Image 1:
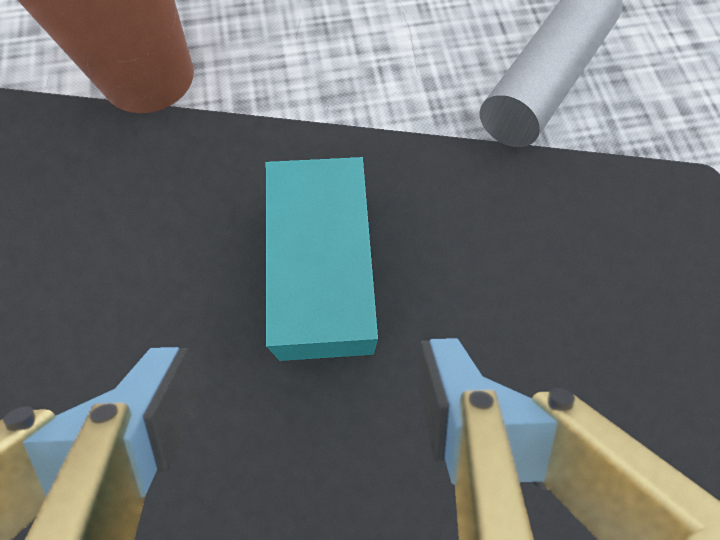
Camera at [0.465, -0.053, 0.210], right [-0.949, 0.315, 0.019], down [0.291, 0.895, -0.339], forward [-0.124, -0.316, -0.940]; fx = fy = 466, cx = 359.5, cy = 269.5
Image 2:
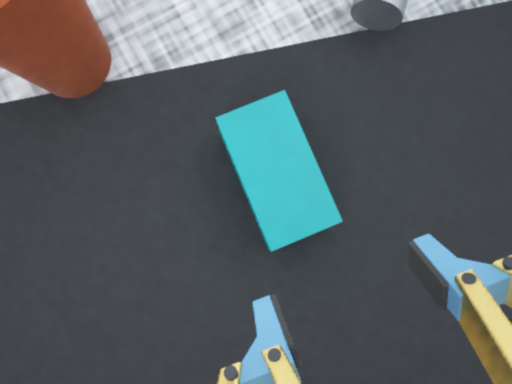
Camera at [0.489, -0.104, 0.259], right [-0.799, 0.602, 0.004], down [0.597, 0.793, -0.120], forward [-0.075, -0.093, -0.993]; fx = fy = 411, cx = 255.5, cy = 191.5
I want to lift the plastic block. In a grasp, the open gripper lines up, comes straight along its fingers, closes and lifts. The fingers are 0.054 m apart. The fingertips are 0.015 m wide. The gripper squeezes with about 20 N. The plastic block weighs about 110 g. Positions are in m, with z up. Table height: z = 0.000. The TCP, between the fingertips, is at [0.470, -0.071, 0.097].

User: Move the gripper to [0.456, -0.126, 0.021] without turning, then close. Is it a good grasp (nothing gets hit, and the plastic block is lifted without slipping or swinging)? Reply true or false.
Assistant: true

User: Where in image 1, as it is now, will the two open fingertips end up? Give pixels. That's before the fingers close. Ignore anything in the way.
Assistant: [256, 264] and [381, 261]

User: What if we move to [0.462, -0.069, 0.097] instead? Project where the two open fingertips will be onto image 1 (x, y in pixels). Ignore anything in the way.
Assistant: [231, 370] and [455, 362]

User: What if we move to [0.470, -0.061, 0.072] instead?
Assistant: [228, 419] and [419, 412]
